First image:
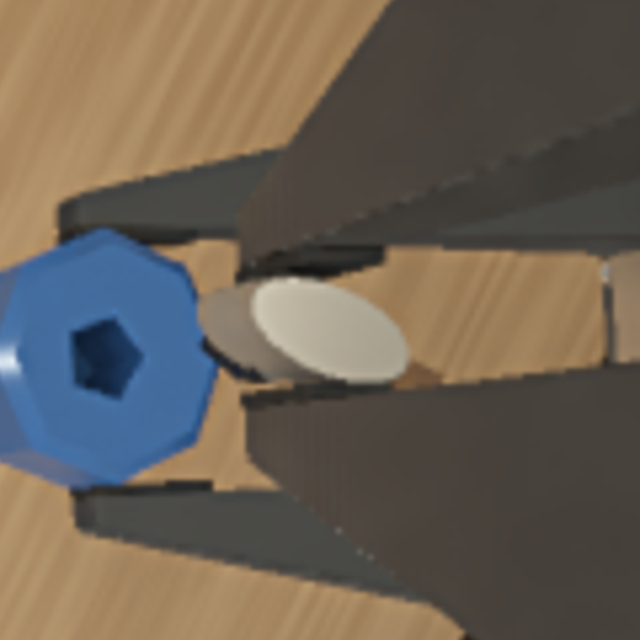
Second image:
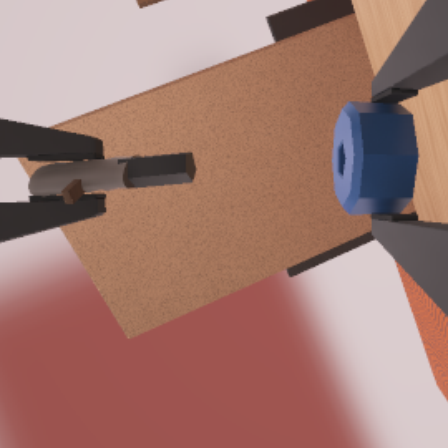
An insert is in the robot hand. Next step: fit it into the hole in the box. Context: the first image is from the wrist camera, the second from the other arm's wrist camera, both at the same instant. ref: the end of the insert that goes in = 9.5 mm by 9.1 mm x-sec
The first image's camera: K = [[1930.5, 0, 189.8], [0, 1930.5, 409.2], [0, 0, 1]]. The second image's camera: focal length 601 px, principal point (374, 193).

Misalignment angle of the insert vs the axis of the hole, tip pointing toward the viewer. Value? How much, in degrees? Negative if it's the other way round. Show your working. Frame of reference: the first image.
Tip at (241, 337)
30 mm back along its center line: (295, 333)
If it were straight, that would be at (387, 303)
The difference has a component of 87.0 px toward the viewer
At about 8.6 px/mm, that's 87.0 / 8.6 = 10.1 mm
Its rear end leans asin(10.1 / 30) = 20° that way, so its tip points away from the viewer
Answer: -20

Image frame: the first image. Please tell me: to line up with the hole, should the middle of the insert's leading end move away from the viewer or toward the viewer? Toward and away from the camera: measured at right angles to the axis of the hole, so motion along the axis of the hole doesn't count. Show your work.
The first image: tip at (241, 337), hole at (106, 357)
The second image: tip at (190, 166), hole at (340, 159)
Let g be the gap along the axis, d the offset away from the first image's camera, and s the offset downward in the first image
s ≈ 1.5 mm
In the first image it looks 15.2 mm out along the axis: 0.43 g + 0.9 d - 0.01 s = 15.2
In the second image it looks 44.5 mm out along the axis: 0.98 g - 0.21 d - 0.06 s = 44.5
Solving: g = 44.6 mm, d = -4.4 mm
Answer: Away

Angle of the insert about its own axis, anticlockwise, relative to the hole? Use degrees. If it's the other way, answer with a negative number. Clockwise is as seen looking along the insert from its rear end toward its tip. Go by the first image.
-25

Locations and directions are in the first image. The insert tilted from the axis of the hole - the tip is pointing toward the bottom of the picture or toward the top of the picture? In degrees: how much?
Up, 1°
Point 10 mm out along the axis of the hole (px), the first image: (139, 349)
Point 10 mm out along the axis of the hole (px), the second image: (308, 159)
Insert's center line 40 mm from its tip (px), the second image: (60, 178)
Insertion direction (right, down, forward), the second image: [0.96, 0.00, 0.27]
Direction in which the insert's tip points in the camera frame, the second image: [0.99, -0.09, -0.06]
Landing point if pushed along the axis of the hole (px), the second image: (337, 167)
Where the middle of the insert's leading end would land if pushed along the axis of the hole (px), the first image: (78, 375)

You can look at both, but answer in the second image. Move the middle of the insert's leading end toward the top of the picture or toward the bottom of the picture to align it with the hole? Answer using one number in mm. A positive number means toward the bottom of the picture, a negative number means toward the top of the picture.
-2.6

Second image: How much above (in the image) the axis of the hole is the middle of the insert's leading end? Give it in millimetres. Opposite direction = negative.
-2.6
